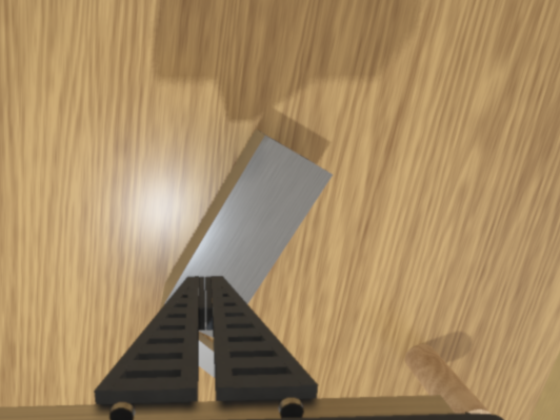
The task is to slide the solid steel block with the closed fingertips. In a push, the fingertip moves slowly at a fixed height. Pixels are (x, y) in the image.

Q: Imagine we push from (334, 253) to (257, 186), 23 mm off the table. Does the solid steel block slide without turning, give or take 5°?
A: No
